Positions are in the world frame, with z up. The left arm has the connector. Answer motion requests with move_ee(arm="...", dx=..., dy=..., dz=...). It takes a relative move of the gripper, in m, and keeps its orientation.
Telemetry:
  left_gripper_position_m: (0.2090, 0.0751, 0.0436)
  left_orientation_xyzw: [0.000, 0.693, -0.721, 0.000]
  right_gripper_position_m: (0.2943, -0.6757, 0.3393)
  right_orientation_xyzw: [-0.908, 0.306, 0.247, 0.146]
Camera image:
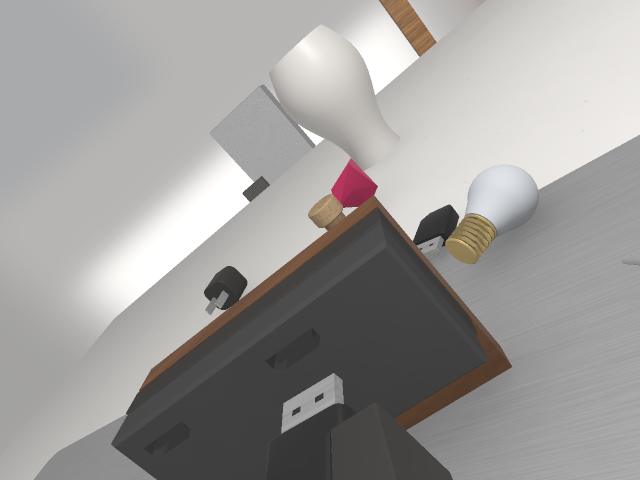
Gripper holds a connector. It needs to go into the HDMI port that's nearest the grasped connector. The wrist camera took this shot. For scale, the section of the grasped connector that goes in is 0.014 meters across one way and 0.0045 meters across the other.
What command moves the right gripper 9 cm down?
move_ee(arm="right", dx=0.0000, dy=0.0000, dz=-0.0900)
